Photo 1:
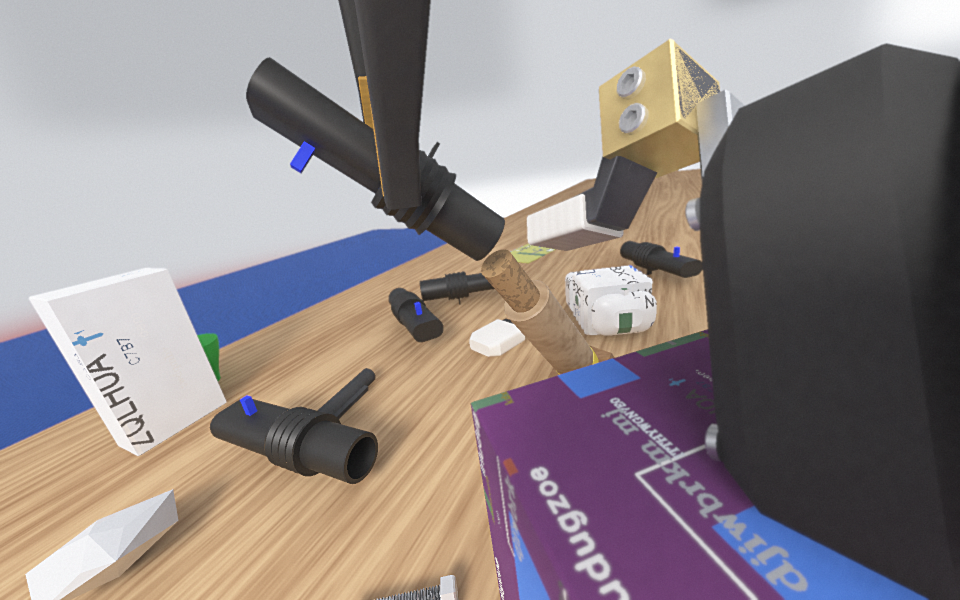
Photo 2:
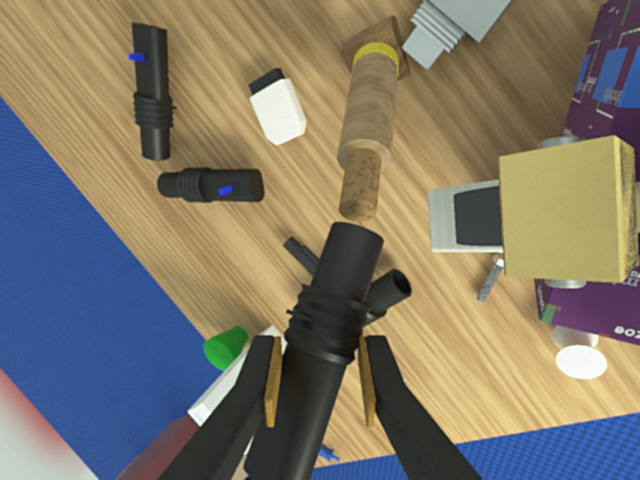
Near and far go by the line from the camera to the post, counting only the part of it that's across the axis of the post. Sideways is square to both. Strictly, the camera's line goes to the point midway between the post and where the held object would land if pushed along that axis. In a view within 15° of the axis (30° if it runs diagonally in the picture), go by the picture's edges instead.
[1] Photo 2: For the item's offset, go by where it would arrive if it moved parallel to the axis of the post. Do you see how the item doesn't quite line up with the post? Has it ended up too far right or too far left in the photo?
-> It's ended up too far right.

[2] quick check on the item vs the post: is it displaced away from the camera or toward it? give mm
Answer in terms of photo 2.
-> toward the camera, 4 mm

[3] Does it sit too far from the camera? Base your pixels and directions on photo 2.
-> No.

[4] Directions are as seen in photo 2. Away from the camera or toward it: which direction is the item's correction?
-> Away from the camera.

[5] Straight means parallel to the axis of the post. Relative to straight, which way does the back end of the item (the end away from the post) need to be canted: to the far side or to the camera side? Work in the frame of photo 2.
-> Camera side

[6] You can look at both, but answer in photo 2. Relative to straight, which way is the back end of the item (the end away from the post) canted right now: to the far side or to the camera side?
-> Far side

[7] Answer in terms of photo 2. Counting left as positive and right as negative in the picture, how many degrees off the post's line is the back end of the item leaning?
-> 12°

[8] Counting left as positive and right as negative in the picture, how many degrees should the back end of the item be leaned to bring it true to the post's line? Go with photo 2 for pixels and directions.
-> -12°

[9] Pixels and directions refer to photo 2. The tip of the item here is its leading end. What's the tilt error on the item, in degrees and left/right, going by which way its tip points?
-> 12° right
